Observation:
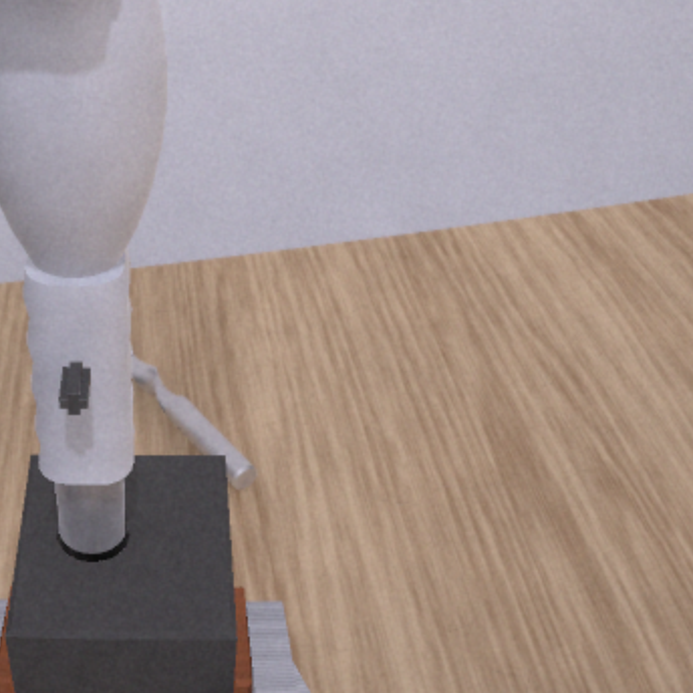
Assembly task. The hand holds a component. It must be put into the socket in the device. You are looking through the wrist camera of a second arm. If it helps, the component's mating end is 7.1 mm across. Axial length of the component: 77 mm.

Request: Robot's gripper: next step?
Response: It's lined up and straight, so slide it straight in.

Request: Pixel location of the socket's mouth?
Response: (93, 535)

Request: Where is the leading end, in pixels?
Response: (92, 530)

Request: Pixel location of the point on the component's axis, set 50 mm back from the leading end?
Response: (68, 92)

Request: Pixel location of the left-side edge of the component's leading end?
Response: (59, 532)

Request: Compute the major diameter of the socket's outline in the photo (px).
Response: 70 px

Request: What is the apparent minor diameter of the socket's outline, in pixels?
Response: 50 px

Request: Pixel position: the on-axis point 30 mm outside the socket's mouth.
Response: (80, 305)

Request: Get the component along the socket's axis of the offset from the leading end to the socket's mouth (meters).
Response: 0.0008 m

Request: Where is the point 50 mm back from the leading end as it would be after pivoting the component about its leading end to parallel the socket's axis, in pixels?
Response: (70, 93)

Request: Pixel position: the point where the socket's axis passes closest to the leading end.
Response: (93, 529)

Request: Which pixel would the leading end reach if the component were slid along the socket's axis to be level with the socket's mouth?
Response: (93, 535)
